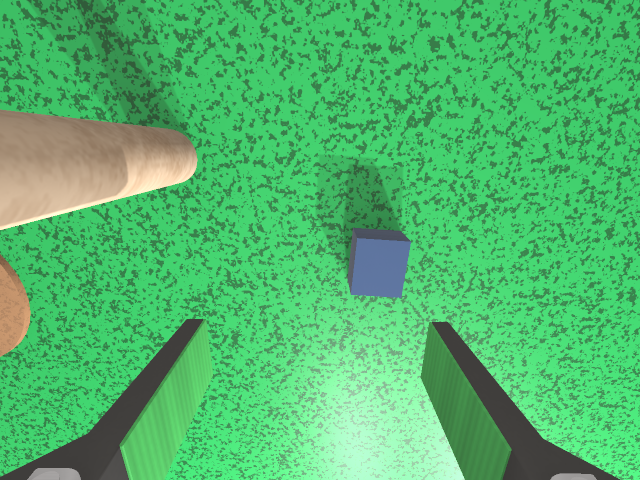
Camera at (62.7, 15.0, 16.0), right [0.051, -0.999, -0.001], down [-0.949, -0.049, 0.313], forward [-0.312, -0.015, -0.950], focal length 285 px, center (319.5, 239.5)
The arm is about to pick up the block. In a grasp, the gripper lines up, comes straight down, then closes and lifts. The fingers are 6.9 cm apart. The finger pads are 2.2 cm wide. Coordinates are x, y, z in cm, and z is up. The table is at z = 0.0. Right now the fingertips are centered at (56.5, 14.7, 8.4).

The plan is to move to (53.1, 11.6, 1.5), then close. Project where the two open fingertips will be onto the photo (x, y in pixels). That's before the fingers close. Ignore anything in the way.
(311, 319) and (427, 320)

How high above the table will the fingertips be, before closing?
1.5 cm

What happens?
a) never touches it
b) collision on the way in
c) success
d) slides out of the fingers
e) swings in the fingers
a

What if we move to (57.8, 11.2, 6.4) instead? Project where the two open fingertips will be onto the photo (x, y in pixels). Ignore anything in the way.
(322, 288) and (505, 290)

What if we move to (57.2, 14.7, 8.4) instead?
(208, 328) and (428, 331)

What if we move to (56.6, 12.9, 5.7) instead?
(279, 303) and (446, 306)
